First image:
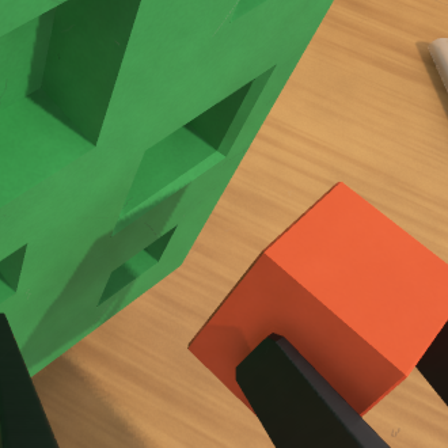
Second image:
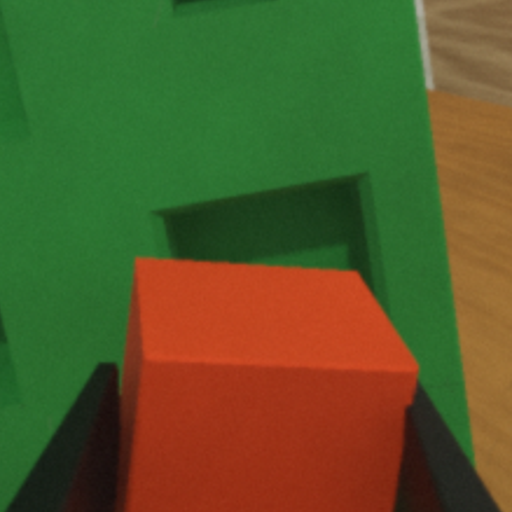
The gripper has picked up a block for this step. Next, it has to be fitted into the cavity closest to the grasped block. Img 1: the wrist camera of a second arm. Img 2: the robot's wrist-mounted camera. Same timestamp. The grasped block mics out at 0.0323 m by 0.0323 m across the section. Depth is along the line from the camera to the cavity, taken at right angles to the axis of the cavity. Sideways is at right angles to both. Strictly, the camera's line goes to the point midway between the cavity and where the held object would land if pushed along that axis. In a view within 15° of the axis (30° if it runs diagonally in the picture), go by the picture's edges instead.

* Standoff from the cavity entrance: 27.4 mm
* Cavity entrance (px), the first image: [190, 154]
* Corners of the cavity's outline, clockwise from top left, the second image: [162, 220], [359, 184], [386, 362], [198, 397]
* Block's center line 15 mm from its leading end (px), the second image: [249, 424]
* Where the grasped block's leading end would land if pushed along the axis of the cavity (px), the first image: [166, 164]
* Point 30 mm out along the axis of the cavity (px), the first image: [294, 258]
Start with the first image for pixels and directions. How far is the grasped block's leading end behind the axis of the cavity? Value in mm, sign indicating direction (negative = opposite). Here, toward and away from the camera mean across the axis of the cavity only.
-7.2
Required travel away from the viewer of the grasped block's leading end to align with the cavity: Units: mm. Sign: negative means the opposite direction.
7.2
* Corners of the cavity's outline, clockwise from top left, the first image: [150, 151], [267, 73], [222, 156], [118, 229]
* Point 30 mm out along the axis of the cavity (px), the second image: [295, 386]
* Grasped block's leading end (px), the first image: [262, 263]
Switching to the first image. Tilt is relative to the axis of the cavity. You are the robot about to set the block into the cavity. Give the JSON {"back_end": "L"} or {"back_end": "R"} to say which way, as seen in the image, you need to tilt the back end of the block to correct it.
{"back_end": "L"}
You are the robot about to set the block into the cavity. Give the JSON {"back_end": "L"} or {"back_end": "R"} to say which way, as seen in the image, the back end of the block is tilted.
{"back_end": "R"}
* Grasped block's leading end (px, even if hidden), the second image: [233, 367]
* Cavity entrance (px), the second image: [277, 293]
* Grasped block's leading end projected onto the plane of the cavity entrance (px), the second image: [227, 284]
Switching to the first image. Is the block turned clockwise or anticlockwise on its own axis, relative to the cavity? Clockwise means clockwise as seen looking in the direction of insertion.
Clockwise
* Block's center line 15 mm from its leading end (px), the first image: [326, 319]
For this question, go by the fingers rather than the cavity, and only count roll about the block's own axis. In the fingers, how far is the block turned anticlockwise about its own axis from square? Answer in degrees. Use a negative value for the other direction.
-8
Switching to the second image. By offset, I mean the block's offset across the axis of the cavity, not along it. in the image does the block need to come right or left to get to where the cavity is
right
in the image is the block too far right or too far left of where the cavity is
too far left
